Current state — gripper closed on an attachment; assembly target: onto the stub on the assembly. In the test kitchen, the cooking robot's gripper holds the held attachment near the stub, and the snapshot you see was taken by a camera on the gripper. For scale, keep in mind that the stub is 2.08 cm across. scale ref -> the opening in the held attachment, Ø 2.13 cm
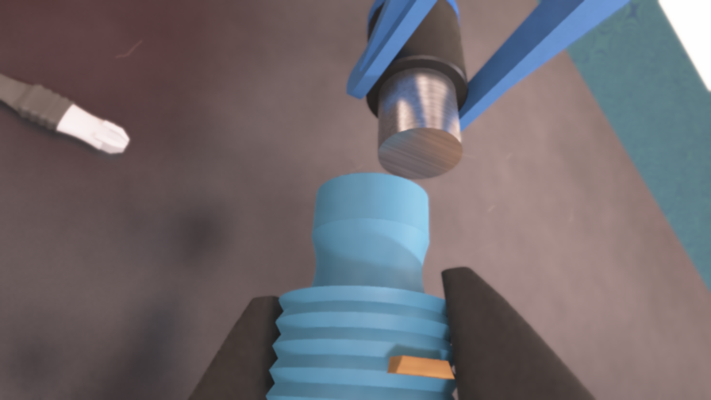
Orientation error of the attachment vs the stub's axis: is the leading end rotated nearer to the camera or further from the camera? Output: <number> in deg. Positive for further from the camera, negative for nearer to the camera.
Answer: -6
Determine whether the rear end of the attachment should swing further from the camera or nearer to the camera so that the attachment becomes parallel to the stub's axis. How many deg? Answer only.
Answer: nearer, 6 degrees
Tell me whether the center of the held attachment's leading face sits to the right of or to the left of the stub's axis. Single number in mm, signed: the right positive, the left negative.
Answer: -12
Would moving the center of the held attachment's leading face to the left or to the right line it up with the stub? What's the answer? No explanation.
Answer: right
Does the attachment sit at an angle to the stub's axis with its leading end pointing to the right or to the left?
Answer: right
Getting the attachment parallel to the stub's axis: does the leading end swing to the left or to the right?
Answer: left
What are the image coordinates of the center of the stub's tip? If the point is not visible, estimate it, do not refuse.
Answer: (419, 155)
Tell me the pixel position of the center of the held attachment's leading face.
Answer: (371, 199)
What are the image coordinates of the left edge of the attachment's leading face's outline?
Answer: (317, 198)
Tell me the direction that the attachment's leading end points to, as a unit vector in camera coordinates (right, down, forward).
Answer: [0.06, -0.90, 0.43]
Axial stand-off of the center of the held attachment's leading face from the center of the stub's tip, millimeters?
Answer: 13 mm
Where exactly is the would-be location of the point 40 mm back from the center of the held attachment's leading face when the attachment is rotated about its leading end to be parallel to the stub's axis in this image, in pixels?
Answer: (368, 383)
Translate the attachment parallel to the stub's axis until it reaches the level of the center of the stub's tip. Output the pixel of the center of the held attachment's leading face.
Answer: (372, 155)
